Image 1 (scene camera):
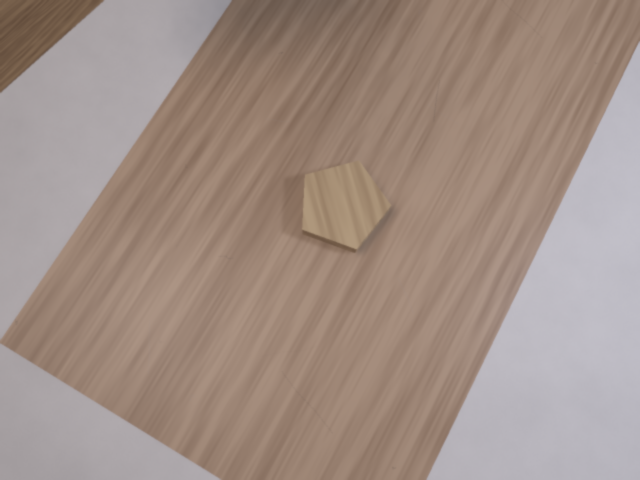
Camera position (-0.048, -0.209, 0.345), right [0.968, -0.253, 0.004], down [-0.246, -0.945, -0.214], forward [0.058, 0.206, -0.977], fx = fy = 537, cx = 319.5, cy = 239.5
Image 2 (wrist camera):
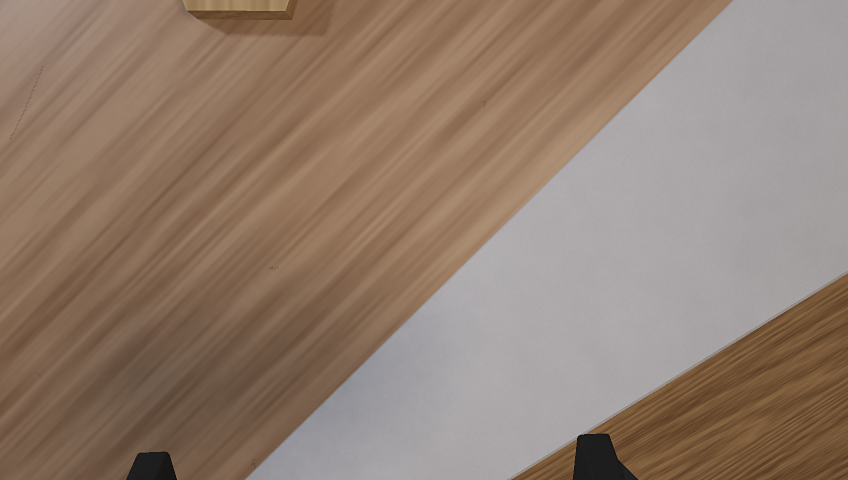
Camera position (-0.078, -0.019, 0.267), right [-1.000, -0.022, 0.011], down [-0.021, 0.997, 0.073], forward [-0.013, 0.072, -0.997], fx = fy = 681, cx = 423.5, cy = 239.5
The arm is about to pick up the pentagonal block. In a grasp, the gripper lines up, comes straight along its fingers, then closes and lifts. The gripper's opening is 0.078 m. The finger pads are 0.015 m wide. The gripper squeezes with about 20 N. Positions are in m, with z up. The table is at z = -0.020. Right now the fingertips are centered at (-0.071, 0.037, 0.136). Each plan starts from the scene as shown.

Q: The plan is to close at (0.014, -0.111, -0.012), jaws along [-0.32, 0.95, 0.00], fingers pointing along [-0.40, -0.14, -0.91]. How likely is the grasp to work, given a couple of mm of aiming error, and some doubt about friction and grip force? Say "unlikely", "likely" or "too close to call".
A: likely

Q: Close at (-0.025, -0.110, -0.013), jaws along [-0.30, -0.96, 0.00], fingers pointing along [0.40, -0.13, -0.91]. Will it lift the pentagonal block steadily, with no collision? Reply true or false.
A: true
